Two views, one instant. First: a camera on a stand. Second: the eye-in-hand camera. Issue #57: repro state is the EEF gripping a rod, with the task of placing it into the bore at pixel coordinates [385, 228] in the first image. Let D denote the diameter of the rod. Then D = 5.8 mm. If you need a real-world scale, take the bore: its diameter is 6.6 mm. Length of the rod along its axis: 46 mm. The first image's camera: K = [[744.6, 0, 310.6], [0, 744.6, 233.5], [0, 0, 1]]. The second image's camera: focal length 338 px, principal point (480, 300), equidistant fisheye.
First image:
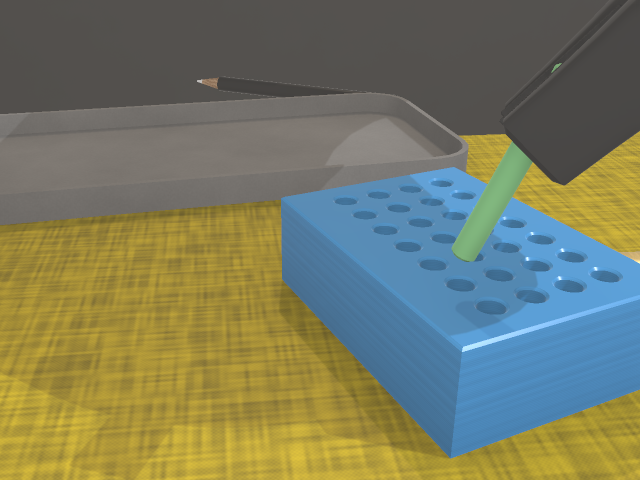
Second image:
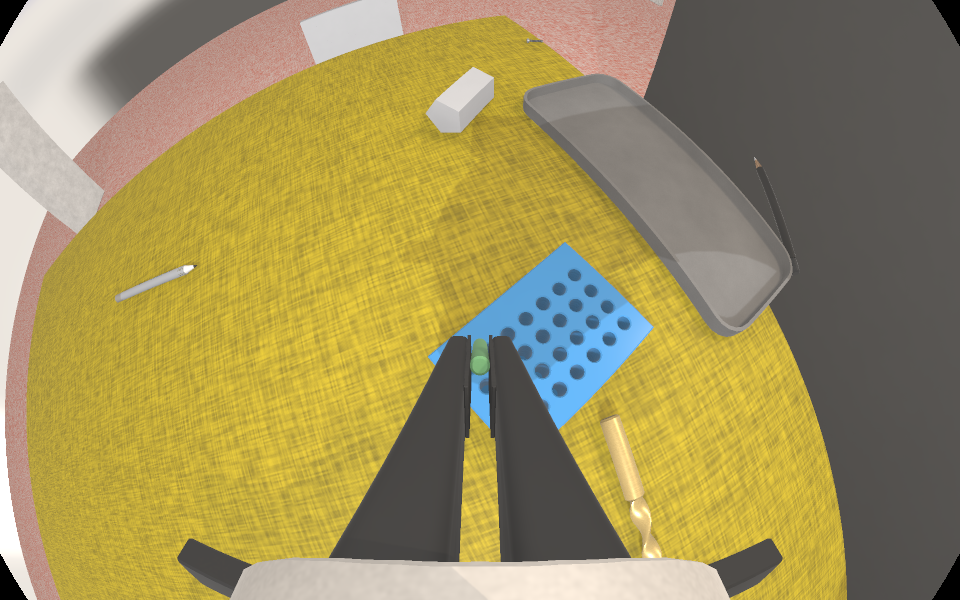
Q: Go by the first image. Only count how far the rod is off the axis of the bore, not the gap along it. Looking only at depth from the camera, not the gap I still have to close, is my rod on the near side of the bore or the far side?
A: It's on the near side.
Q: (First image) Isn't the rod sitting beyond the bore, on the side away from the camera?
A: No
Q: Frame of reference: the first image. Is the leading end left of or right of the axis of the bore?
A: Right
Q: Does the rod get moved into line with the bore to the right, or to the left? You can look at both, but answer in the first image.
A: left
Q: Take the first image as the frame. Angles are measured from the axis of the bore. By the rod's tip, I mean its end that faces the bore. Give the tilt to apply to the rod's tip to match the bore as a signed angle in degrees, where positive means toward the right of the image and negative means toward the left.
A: +21.9°
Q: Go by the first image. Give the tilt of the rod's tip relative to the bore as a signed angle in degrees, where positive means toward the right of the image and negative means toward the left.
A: -21.9°
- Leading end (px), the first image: (461, 256)
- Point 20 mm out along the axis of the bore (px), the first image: (389, 158)
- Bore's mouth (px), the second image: (543, 303)
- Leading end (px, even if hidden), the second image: (480, 345)
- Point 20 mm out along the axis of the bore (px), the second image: (549, 285)
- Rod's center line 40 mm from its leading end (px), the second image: (480, 362)
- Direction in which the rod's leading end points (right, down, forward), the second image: [0.00, 0.00, 1.00]
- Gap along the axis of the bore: 9 mm
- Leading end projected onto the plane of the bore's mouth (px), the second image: (480, 349)
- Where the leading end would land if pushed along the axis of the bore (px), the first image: (458, 290)
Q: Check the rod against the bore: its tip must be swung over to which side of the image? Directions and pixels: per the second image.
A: Right
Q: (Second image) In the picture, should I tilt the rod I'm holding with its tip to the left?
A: No
